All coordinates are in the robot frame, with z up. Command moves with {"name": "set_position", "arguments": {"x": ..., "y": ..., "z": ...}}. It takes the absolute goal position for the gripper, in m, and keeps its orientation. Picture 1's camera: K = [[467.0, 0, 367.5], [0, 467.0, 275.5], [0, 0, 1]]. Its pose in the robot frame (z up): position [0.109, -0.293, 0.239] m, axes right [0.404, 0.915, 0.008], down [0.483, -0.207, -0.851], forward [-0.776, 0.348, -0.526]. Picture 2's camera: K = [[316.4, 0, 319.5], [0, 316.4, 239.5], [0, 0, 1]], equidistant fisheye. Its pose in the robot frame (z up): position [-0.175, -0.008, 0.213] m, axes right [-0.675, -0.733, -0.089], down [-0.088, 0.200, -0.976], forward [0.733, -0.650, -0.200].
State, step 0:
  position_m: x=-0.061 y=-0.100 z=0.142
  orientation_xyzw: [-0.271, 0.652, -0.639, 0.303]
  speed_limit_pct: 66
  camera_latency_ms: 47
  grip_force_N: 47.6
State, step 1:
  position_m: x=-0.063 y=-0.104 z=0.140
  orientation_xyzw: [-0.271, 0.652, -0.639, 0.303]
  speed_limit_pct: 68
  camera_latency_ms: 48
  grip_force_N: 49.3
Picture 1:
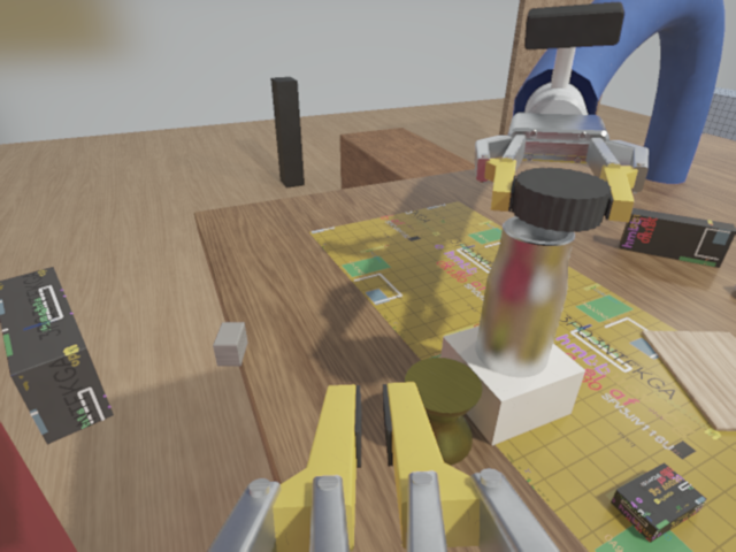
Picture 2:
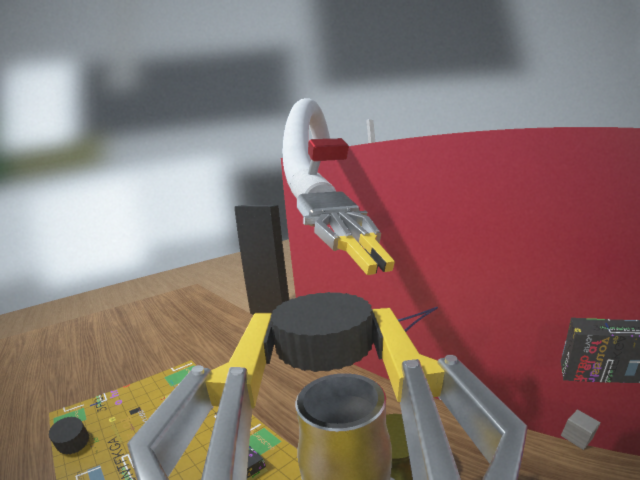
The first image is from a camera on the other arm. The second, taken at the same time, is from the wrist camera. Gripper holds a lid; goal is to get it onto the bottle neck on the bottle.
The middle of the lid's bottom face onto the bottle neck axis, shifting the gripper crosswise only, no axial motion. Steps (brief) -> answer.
Now at x=-0.063 y=-0.104 z=0.140
Move by x=-0.019 y=0.009 z=0.000
x: -0.063 - 0.019 = -0.082
y: -0.104 + 0.009 = -0.095
z: 0.140 + 0.000 = 0.140
Answer: {"name": "set_position", "arguments": {"x": -0.082, "y": -0.095, "z": 0.140}}
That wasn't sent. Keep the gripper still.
{"name": "set_position", "arguments": {"x": -0.063, "y": -0.104, "z": 0.140}}
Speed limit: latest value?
68%
